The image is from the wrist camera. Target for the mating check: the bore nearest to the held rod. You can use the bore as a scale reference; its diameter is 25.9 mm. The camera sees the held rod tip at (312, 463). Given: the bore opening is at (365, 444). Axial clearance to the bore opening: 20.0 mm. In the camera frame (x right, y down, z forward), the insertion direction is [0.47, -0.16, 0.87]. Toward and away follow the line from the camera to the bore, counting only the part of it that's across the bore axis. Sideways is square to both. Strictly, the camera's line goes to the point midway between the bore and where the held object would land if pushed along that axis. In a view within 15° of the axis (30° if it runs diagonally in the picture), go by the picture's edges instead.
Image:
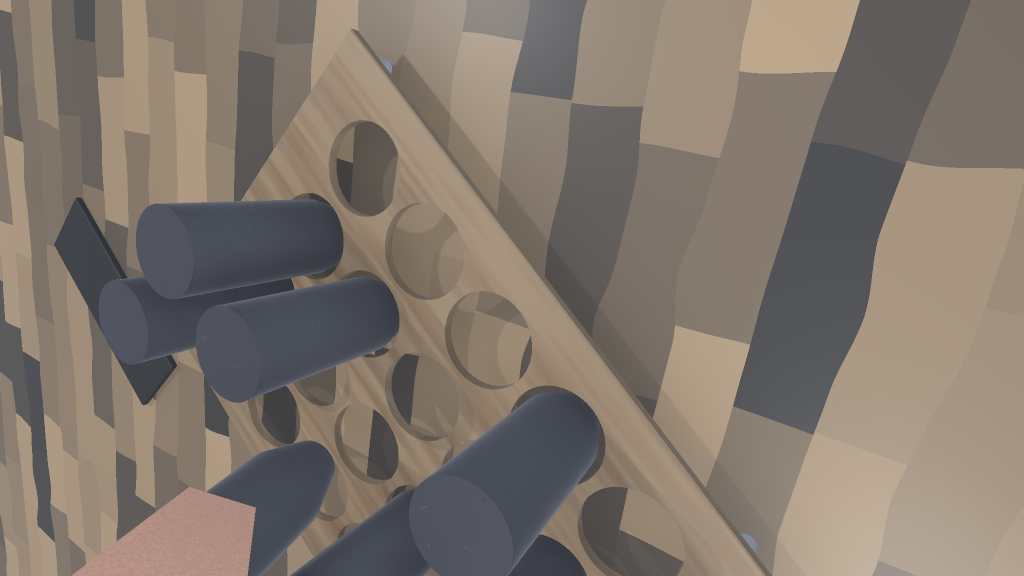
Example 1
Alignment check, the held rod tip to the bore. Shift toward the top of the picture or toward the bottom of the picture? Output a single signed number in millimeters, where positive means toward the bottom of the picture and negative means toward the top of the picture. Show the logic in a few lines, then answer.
Leading end at (312, 463), bore at (365, 444)
Gap along the axis ≈ 20.0 mm
Pushed straight in, it lands at (364, 433)
Its miss has a component of 9.4 px toward the top of the picture
Scale that way ≈ 3.3 px/mm
Offset = 9.4 / 3.3 = 2.8 mm
Final answer: 2.8

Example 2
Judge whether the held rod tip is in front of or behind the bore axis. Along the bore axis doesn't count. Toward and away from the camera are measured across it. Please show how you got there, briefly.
Leading end at (312, 463), bore at (365, 444)
Gap along the axis ≈ 20.0 mm
Pushed straight in, it lands at (364, 433)
Its miss has a component of 4.0 px toward the viewer
Scale that way ≈ 2.27 px/mm
Offset = 4.0 / 2.27 = 1.8 mm
Final answer: in front

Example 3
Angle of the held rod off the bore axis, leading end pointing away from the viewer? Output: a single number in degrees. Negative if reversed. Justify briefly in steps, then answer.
If it were straight, the held rod would be seen about 55° from end-on
It's seen about 45° from end-on
Its rear end leans 55 - 45 = 10° toward the viewer, so its leading end points away from the viewer
Final answer: 10

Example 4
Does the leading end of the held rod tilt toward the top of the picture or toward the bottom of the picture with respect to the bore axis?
up

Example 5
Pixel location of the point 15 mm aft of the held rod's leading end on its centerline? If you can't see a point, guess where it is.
(276, 495)

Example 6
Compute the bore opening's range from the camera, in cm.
17.8 cm

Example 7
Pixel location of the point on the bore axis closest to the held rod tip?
(313, 474)
